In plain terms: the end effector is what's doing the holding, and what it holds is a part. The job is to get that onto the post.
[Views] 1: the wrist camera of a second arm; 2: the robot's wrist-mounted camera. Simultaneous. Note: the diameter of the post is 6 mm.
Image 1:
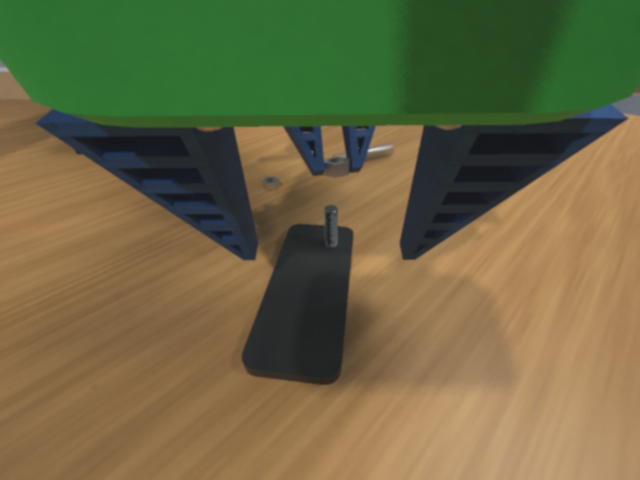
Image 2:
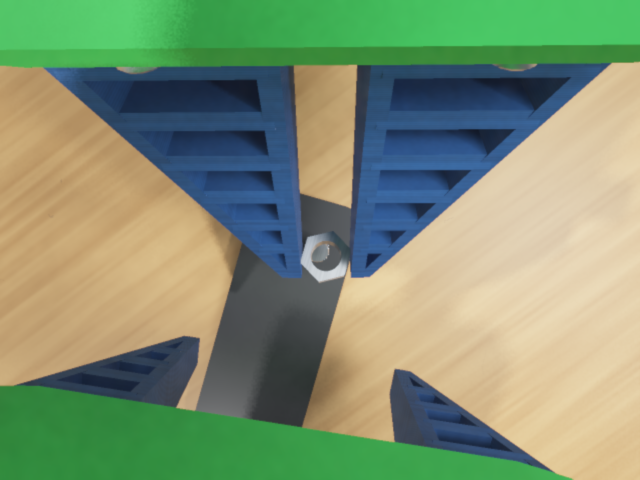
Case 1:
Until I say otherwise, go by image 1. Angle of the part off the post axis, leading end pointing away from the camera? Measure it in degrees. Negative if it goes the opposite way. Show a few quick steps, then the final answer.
If it were straight, the part would be seen about 64° from end-on
It's seen about 73° from end-on
Its rear end leans 73 - 64 = 9° farther from the camera, so its leading end points closer to the camera
So: -9
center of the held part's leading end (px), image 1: (336, 173)
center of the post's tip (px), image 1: (331, 208)
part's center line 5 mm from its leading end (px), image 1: (336, 160)
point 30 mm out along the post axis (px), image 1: (330, 138)
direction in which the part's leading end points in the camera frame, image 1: [0.04, 0.88, 0.48]
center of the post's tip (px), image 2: (317, 251)
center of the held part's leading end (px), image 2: (325, 258)
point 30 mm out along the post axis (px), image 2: (314, 259)
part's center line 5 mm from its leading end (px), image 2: (325, 256)
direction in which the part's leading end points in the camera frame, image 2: [0.01, 0.15, 0.99]
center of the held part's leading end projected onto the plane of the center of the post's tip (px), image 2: (325, 254)
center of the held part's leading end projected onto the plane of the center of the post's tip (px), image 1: (336, 208)
